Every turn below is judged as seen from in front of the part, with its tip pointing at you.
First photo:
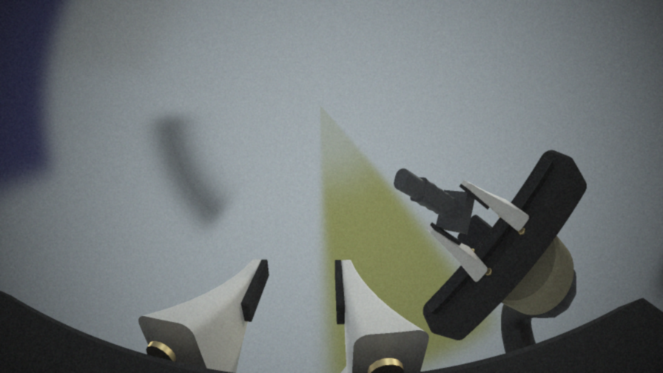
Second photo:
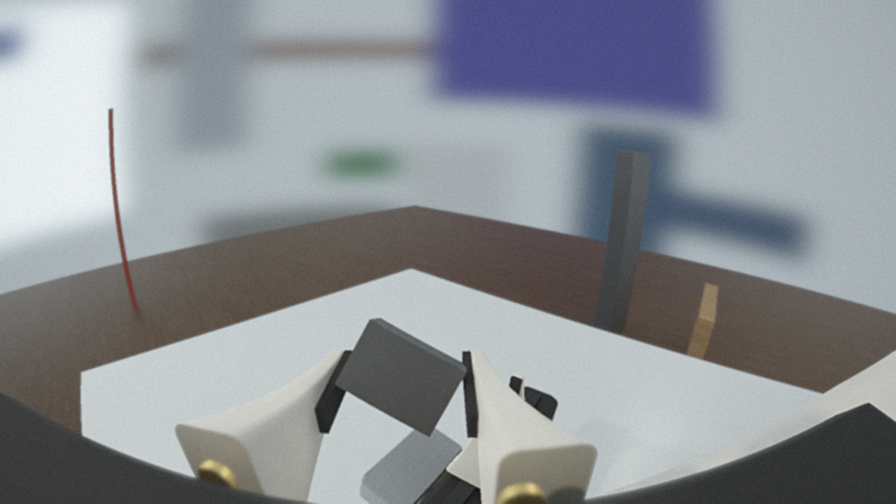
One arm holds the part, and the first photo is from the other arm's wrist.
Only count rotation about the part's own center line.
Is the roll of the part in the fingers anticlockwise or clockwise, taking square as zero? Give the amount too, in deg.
29° anticlockwise

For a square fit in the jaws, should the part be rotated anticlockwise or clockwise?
Clockwise

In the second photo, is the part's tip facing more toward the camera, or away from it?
Away
